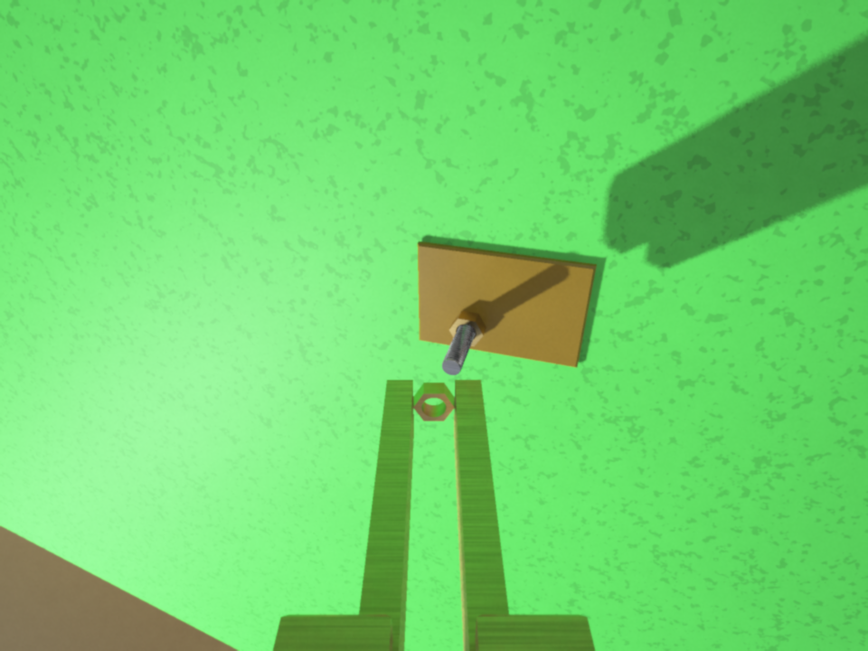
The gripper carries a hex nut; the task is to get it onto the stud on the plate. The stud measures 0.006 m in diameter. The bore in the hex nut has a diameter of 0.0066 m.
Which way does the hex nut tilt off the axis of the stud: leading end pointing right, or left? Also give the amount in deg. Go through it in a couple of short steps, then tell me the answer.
Leading end at (433, 395)
10 mm back along its center line: (433, 420)
If it were straight, that would be at (423, 420)
The difference has a component of 9.7 px right
At about 3.84 px/mm, that's 9.7 / 3.84 = 2.5 mm
Its rear end leans asin(2.5 / 10) = 14° that way, so its leading end points left
So: left, 14°

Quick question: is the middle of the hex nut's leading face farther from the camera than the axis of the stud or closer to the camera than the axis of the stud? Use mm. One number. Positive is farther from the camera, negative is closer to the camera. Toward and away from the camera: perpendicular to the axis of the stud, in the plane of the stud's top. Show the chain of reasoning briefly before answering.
Leading end at (433, 395), stud at (451, 367)
Gap along the axis ≈ 10.8 mm
Pushed straight on, it lands at (444, 371)
Its miss has a component of 6.1 px farther from the camera
Scale that way ≈ 2.59 px/mm
Offset = 6.1 / 2.59 = 2.4 mm
So: 2.4

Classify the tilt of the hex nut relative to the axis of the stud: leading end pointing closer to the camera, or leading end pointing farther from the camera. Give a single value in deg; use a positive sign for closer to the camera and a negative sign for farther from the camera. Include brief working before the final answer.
Leading end at (433, 395)
10 mm back along its center line: (433, 420)
If it were straight, that would be at (423, 420)
The difference has a component of 3.5 px closer to the camera
At about 2.65 px/mm, that's 3.5 / 2.65 = 1.3 mm
Its rear end leans asin(1.3 / 10) = 7° that way, so its leading end points farther from the camera
So: -7

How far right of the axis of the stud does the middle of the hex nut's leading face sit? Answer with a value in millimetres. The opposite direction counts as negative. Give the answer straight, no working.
-1.3

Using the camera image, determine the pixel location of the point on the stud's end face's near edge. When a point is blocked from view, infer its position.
(454, 360)

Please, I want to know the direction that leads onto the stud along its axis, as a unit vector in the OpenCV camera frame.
[0.28, -0.54, 0.79]

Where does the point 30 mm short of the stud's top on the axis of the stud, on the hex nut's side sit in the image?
(419, 441)

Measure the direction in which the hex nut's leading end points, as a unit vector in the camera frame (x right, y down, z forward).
[0.00, -0.52, 0.85]

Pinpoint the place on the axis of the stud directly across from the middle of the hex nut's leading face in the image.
(440, 391)

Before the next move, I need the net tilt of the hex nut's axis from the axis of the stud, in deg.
17°
